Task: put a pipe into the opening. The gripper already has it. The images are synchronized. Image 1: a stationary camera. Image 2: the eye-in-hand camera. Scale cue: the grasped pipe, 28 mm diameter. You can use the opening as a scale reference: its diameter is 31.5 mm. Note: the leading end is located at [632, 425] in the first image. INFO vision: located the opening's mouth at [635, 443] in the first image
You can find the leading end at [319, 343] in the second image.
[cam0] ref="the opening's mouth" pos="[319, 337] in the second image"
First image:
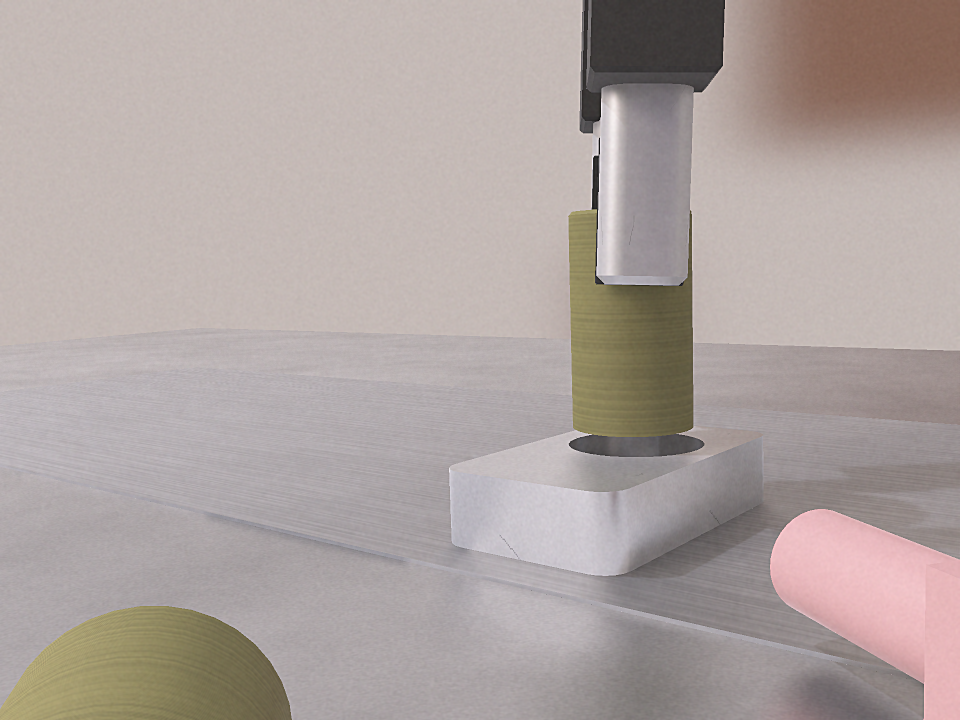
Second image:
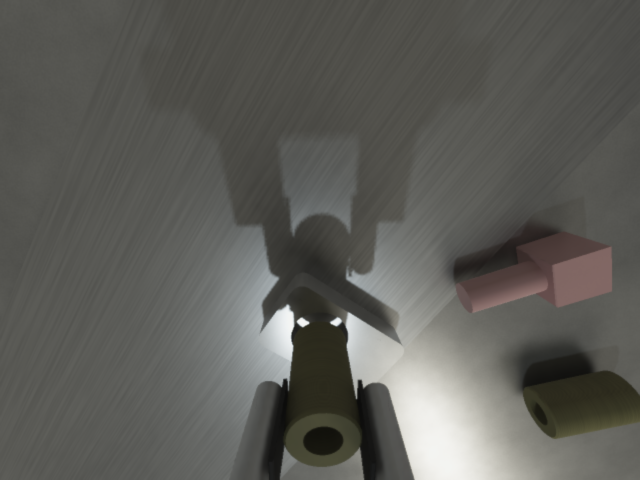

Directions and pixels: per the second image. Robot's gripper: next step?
It's lined up and straight, so guide it straight in.
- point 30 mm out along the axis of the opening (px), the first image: [633, 315]
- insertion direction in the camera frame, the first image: [0.03, 0.99, 0.10]
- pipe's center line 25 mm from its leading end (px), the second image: [321, 382]
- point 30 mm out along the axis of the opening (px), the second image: [321, 382]
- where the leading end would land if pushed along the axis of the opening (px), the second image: [319, 338]
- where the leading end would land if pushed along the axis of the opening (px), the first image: [632, 443]

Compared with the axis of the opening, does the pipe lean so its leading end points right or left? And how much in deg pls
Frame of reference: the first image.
0°
